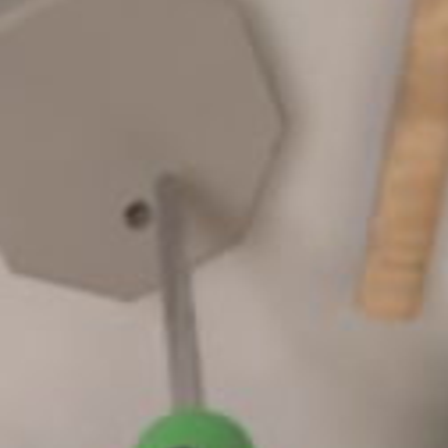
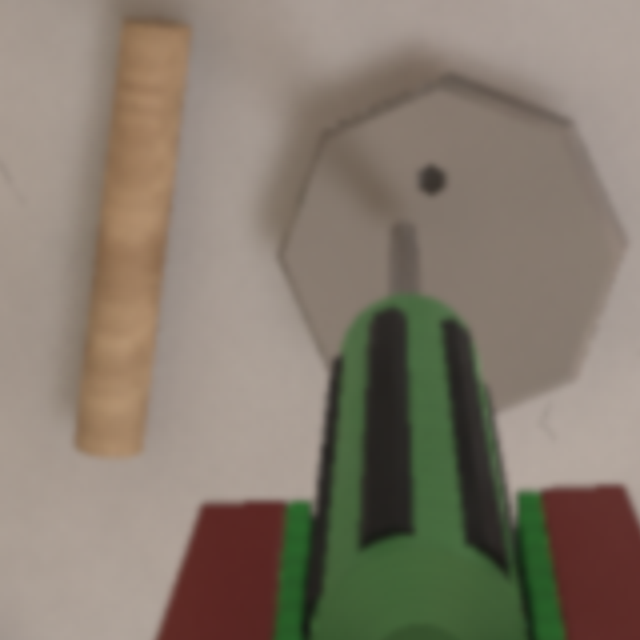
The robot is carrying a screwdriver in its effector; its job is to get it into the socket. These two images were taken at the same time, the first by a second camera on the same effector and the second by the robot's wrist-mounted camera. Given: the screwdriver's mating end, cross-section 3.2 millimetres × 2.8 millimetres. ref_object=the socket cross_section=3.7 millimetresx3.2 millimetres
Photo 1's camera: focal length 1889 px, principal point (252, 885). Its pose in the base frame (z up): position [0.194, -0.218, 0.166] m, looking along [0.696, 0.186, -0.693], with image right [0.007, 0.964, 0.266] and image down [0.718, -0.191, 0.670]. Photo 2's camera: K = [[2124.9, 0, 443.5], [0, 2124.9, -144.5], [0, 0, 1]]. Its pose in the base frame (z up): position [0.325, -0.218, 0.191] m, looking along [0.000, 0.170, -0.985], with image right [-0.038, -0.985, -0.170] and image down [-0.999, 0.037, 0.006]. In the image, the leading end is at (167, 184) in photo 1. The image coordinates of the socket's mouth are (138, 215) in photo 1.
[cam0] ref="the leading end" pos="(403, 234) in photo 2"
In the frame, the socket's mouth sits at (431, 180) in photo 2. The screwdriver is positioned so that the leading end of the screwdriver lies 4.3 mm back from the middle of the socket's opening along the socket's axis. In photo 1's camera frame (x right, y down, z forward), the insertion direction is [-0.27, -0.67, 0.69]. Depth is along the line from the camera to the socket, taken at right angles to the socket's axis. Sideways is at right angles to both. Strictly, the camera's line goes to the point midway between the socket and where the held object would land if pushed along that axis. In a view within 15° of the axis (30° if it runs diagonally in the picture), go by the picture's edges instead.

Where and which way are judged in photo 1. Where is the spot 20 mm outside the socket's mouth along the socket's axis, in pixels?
(180, 294)

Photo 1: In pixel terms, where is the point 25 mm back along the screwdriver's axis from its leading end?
(177, 289)

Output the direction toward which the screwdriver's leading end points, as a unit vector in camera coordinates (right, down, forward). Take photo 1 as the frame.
[-0.07, -0.69, 0.72]

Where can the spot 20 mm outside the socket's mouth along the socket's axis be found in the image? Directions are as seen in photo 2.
(396, 211)

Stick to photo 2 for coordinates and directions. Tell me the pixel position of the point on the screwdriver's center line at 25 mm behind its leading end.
(405, 279)

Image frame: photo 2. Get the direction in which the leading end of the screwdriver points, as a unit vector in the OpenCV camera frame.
[-0.03, 0.00, 1.00]

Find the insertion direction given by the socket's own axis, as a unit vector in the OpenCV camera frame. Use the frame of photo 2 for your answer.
[0.17, -0.01, 0.99]

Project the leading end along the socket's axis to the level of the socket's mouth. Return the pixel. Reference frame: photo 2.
(410, 226)

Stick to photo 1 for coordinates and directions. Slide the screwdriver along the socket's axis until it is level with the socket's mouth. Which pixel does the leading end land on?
(158, 169)

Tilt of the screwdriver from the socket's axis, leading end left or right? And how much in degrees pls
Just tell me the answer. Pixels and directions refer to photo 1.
10 degrees right

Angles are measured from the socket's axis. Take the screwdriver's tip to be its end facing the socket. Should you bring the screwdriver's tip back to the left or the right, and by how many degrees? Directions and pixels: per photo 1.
The left, 10°

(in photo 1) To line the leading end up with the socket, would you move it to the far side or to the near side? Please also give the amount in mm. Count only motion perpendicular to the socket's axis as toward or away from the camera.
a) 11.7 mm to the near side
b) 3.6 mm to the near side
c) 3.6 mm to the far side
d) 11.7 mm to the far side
c

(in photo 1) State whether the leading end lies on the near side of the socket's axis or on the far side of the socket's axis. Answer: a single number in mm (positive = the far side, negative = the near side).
-3.6

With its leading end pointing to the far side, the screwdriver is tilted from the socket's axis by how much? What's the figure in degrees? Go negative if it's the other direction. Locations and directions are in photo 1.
5

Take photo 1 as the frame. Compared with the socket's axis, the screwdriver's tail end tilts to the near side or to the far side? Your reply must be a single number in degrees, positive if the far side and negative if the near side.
-5

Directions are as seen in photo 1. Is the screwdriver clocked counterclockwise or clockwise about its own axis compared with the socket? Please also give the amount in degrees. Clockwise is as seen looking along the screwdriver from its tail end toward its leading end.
Can't tell exactly from this view: probably between 13 degrees clockwise and 20 degrees counterclockwise. A closer look or another angle would help.

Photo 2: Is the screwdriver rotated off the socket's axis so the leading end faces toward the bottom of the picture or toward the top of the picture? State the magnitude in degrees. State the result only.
0 degrees
